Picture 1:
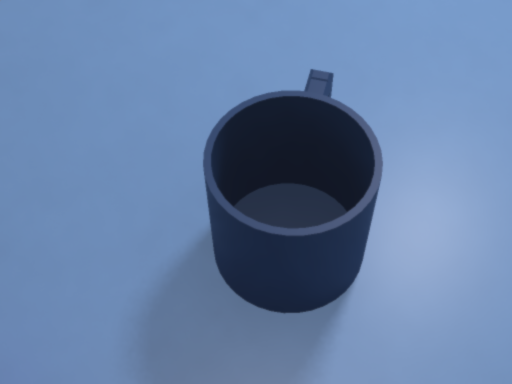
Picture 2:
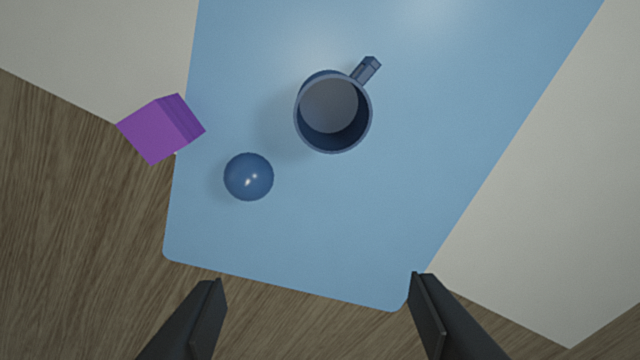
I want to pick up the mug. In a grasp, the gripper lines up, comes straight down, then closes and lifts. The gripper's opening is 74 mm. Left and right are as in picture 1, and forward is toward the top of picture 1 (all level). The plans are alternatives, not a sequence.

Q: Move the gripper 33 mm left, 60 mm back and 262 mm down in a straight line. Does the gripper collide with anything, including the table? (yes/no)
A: yes

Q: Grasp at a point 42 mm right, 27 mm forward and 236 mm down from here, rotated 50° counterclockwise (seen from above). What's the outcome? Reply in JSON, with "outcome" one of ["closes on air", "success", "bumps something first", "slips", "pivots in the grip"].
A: {"outcome": "slips"}

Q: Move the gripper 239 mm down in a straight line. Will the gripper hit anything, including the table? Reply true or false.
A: true

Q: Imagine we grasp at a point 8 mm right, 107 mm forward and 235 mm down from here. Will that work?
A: No.

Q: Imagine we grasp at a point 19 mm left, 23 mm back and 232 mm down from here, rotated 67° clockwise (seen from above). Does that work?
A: No.

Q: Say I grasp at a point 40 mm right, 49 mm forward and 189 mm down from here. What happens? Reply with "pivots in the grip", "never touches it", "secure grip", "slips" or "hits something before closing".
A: never touches it

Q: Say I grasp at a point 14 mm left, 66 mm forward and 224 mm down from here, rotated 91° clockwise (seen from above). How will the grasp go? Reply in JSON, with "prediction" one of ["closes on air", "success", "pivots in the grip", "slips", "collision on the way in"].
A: {"prediction": "success"}

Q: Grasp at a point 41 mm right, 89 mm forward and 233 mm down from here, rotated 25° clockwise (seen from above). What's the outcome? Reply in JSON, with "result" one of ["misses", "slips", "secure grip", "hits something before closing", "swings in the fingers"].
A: {"result": "secure grip"}

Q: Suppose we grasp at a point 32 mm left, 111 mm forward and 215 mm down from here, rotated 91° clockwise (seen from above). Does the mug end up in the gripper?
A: No.

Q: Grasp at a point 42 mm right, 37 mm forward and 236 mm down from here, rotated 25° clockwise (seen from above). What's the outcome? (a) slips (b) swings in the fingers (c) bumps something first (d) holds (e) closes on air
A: d

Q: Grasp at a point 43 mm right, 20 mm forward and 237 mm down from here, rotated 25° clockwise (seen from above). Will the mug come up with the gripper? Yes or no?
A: Yes

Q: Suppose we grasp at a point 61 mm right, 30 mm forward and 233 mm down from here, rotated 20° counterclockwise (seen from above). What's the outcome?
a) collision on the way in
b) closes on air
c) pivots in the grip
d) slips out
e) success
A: a

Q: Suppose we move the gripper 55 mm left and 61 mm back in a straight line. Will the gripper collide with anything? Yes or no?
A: No

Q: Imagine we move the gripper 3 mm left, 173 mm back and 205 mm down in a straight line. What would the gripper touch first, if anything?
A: Nothing
